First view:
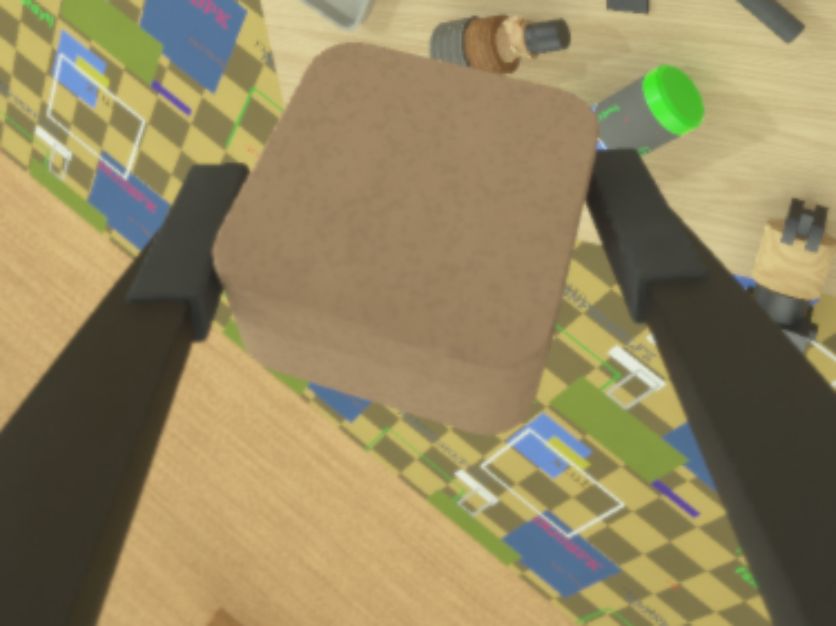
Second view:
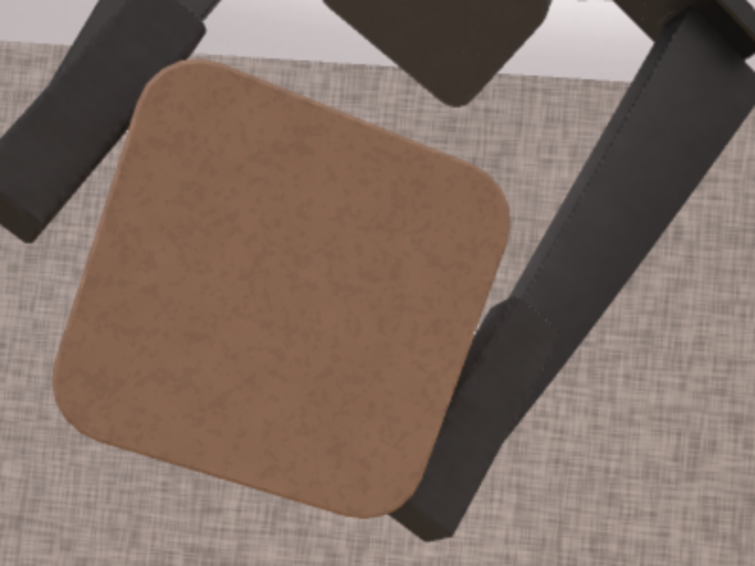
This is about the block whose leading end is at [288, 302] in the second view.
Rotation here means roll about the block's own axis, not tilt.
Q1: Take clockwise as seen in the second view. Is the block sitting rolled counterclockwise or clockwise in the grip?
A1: counterclockwise

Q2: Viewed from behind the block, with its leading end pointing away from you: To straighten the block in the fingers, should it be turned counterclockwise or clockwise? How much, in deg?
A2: counterclockwise, 19.4 degrees

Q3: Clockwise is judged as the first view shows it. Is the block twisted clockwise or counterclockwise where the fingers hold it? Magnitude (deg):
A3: clockwise, 19.4 degrees

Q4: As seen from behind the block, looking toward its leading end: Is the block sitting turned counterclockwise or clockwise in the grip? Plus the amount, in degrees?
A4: clockwise, 19.4 degrees
